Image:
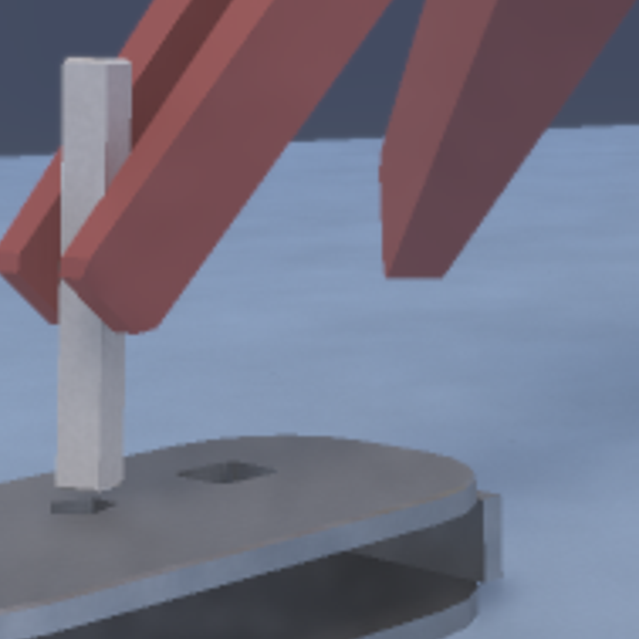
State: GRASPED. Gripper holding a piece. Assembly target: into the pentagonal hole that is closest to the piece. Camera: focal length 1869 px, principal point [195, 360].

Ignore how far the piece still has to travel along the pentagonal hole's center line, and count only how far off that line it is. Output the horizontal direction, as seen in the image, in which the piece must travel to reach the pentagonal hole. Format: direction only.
left
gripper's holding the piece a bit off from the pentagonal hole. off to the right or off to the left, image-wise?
to the right
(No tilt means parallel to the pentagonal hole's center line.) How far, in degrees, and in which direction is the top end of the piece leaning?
4.2° to the right
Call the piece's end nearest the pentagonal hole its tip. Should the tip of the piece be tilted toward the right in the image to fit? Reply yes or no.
yes
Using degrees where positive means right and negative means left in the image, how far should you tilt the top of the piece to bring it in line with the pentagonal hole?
-4.2°
